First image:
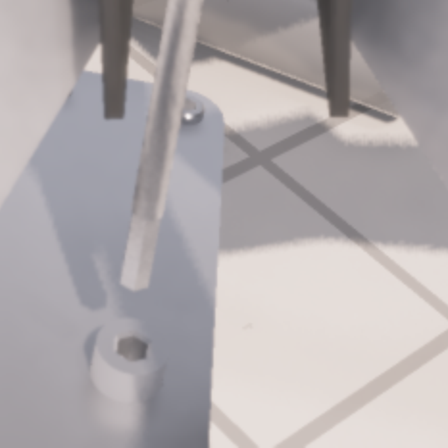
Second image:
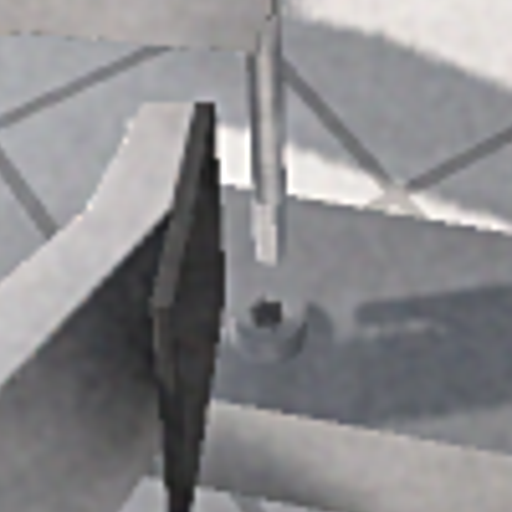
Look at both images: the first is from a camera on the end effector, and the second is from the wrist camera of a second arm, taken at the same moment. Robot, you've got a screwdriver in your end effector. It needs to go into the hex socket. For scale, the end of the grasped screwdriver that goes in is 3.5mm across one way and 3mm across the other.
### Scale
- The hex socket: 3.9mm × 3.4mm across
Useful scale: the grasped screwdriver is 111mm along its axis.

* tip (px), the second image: x=271, y=253
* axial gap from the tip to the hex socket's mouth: 9.0 mm
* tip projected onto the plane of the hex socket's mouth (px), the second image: x=272, y=301
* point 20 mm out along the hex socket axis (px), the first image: x=165, y=205
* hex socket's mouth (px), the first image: x=132, y=345
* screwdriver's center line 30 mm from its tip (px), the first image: x=175, y=56
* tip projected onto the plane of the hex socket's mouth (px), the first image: x=120, y=342
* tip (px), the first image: x=134, y=280
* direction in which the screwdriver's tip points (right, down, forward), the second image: [-0.02, 0.70, 0.72]
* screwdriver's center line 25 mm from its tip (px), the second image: x=265, y=93
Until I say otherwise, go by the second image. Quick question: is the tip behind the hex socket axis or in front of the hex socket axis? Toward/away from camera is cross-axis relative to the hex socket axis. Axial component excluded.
behind
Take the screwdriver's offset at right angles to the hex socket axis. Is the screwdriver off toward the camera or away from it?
away
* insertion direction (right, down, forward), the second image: [-0.02, 0.67, 0.74]
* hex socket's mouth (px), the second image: x=268, y=312
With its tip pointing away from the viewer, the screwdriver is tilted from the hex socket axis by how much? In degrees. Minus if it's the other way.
-1.9
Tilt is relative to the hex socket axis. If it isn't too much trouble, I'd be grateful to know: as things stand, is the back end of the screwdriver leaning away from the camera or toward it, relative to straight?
Away
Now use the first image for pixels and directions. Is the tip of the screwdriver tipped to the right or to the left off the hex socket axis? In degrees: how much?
right, 1.8°
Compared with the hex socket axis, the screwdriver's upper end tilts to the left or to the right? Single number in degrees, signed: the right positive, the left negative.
-1.8
